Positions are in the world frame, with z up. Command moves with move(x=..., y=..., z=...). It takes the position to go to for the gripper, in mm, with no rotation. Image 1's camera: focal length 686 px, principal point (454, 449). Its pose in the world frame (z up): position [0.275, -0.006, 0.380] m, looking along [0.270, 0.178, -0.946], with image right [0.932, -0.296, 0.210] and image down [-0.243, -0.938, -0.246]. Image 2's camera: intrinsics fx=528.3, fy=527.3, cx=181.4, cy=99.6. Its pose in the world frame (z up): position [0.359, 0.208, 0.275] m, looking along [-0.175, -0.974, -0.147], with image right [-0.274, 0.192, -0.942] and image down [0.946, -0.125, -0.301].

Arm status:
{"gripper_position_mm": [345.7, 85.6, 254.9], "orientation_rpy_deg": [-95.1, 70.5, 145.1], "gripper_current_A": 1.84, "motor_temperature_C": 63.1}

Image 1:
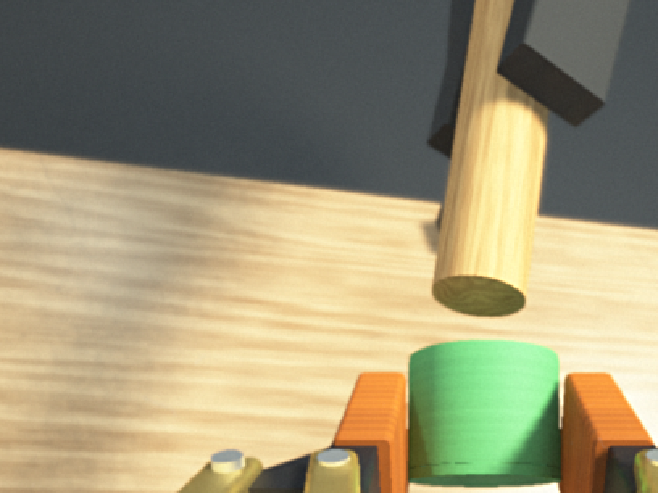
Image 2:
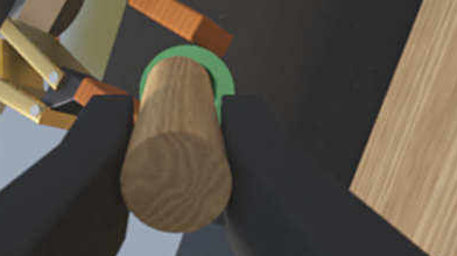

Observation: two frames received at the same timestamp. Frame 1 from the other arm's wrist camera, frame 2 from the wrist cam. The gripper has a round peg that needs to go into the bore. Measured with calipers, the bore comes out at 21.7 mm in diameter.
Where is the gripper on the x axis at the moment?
345.7 mm
